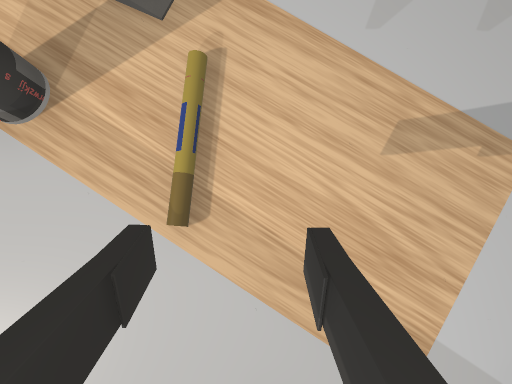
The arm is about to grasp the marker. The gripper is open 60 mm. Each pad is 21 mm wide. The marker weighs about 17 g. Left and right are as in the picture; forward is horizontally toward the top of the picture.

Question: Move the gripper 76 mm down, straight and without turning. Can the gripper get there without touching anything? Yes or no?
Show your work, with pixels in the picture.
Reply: Path of the gripper's tip: (229, 248) to (239, 241)
Height above the table: 110 mm to 34 mm
Nothing is in the way.
Answer: Yes

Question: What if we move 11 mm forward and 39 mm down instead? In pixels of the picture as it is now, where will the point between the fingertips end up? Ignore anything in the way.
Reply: (236, 224)

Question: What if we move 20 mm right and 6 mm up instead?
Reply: (282, 249)
